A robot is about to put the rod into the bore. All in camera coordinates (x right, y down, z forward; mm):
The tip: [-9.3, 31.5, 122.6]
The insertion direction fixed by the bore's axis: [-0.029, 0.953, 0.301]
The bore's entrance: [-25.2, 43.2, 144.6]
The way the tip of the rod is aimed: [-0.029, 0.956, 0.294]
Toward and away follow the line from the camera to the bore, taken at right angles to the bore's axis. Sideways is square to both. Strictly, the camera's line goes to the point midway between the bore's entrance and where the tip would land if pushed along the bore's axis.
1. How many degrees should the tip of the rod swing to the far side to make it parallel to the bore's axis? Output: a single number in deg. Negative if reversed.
0
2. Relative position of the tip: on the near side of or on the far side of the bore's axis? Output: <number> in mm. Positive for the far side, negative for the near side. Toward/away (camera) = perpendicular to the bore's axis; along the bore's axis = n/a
-19
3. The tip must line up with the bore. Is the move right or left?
Left
